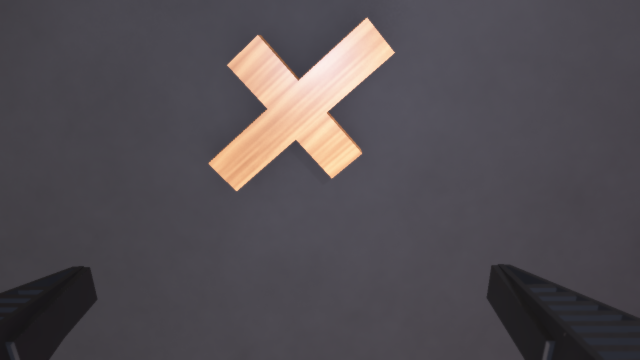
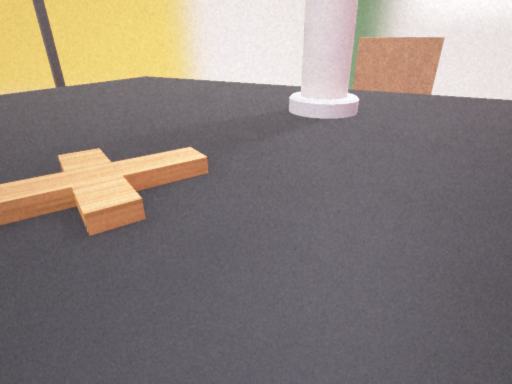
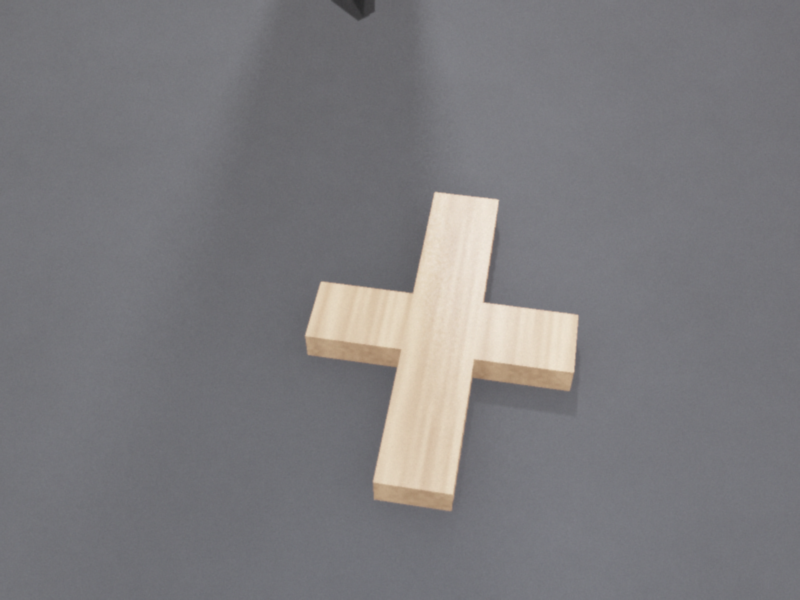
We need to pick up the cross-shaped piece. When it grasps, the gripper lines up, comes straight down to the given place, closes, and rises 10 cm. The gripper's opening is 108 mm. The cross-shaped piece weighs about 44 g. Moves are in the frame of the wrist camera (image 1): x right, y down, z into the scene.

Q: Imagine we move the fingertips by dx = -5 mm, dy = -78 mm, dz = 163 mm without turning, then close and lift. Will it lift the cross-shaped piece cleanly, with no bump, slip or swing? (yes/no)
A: yes
